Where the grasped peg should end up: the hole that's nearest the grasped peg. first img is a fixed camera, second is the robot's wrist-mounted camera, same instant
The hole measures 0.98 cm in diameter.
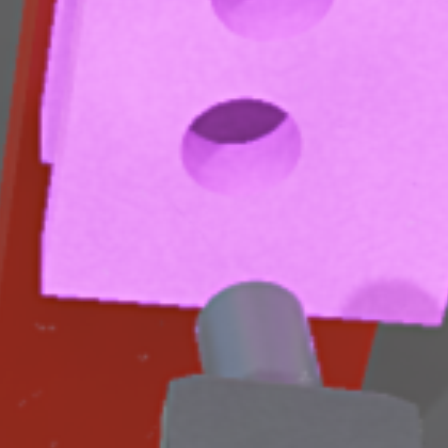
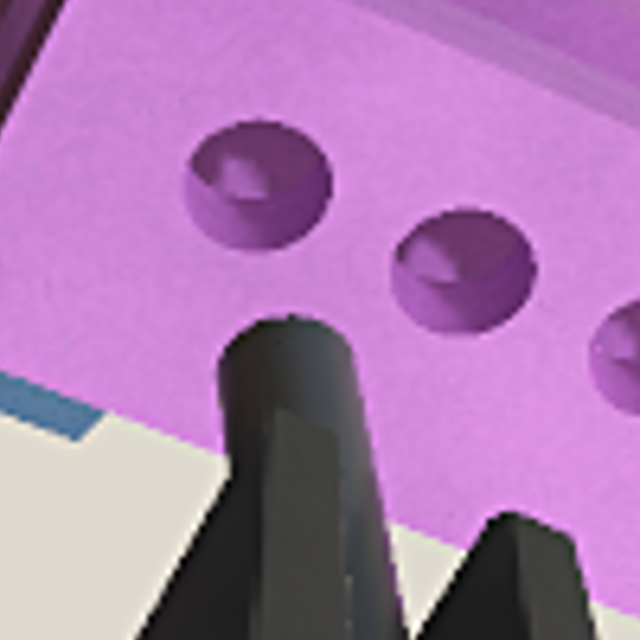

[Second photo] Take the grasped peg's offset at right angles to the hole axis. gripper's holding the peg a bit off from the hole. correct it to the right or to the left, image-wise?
to the left
